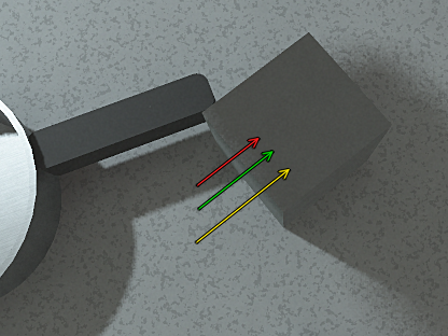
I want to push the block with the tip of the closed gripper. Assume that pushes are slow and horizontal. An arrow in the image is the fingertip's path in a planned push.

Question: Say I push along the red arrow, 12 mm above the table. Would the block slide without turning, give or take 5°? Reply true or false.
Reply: false
